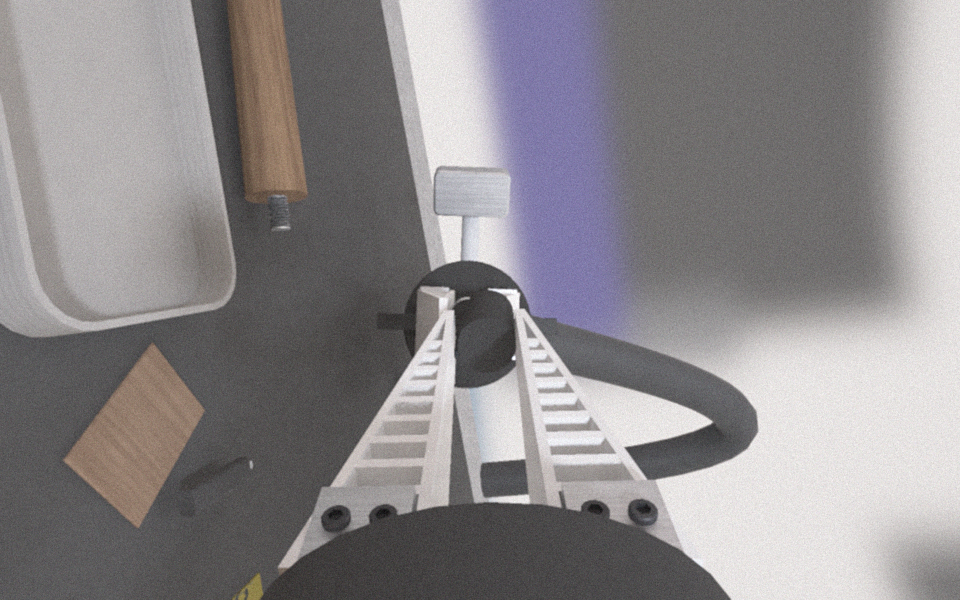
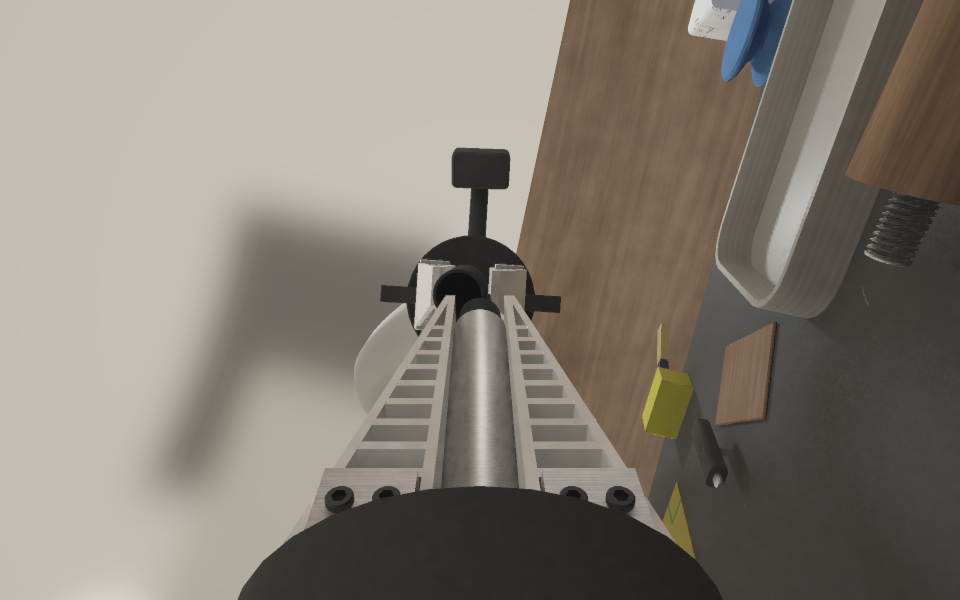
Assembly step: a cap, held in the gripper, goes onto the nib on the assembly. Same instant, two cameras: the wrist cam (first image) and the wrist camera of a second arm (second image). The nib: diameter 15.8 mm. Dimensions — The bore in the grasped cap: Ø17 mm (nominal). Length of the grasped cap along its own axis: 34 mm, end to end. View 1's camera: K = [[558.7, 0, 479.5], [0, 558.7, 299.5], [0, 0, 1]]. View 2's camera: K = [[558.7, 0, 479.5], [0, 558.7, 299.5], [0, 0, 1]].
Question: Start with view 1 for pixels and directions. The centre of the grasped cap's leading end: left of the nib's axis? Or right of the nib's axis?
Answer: Right

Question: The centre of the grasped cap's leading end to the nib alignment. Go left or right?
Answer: Left

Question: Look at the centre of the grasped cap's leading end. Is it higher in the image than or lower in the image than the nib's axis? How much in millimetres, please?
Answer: Higher, 0.6 mm

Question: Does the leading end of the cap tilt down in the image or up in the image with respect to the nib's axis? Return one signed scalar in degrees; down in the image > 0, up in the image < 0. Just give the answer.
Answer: -20

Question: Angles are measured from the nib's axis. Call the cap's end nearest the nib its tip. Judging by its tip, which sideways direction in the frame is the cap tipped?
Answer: Right

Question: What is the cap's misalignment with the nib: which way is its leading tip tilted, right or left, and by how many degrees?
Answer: Right, 3 degrees
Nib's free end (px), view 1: (468, 315)
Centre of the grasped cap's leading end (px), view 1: (488, 313)
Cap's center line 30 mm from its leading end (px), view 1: (487, 341)
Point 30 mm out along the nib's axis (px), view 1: (468, 312)
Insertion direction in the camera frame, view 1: [-0.02, 0.06, 1.00]
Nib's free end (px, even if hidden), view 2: (480, 306)
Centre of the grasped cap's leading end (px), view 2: (458, 295)
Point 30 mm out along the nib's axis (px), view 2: (480, 272)
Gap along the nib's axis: 7.4 mm
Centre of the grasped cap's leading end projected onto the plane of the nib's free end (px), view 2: (457, 304)
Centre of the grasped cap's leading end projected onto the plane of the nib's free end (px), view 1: (488, 314)

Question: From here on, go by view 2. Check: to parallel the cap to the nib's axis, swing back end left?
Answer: Yes

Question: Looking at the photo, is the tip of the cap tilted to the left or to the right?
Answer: To the left.
